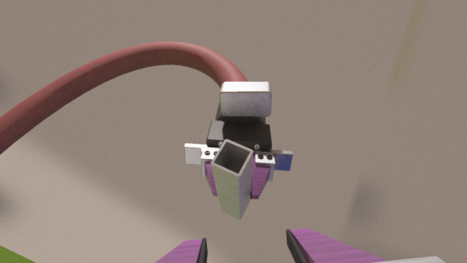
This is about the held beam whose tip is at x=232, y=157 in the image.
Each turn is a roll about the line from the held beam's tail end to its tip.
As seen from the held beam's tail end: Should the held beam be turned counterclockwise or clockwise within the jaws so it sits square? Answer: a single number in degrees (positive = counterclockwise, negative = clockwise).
-23.3
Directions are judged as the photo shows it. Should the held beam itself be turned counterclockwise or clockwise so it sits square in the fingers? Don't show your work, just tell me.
Counterclockwise
